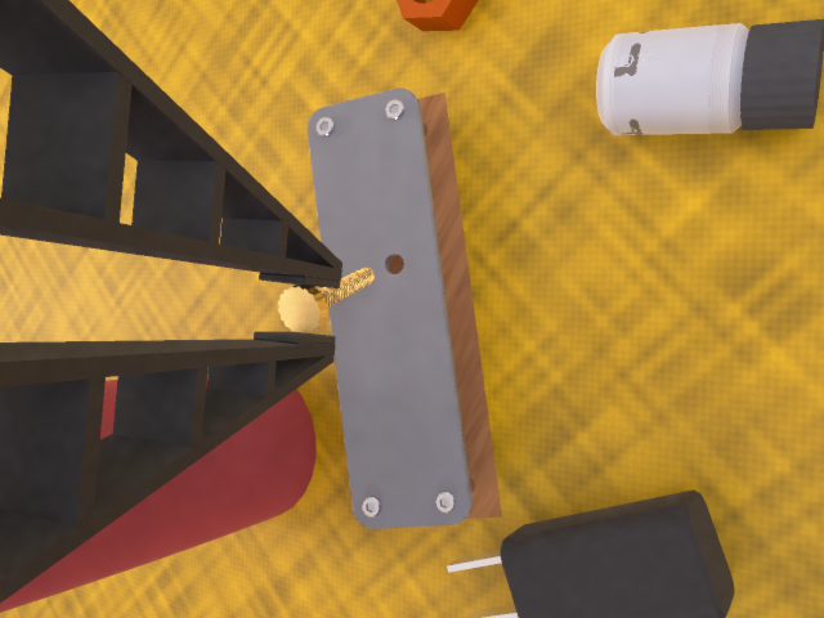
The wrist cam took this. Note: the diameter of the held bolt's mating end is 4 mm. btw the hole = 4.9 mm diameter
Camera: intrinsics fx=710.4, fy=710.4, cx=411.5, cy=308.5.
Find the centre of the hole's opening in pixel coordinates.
(394, 264)
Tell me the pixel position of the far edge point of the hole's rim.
(384, 262)
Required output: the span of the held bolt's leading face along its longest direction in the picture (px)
17 px
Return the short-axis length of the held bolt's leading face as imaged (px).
15 px
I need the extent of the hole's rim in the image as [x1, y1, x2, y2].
[384, 253, 404, 274]
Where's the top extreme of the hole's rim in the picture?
(396, 254)
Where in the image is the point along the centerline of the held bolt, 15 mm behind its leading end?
(333, 293)
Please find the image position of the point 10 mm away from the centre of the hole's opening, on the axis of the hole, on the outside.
(379, 260)
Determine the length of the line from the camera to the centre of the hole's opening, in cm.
16.9 cm
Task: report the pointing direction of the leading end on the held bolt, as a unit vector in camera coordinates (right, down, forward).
[0.41, -0.28, 0.87]
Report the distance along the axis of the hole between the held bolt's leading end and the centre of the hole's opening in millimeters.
11 mm
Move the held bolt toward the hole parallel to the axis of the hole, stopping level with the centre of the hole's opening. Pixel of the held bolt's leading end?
(384, 278)
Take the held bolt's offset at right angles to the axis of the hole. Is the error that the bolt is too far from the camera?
Yes
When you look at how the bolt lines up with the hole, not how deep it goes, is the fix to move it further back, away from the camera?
No
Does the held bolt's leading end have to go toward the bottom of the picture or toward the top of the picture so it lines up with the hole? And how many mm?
Up, 4 mm
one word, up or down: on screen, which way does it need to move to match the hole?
up
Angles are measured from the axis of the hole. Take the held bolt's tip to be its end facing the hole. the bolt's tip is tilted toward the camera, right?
yes
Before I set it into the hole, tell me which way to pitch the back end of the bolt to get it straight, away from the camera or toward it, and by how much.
Toward the camera by 2.8°
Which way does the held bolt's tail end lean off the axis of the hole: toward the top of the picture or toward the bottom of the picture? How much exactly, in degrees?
Down, 19.1°
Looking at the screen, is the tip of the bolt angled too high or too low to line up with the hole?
Too high
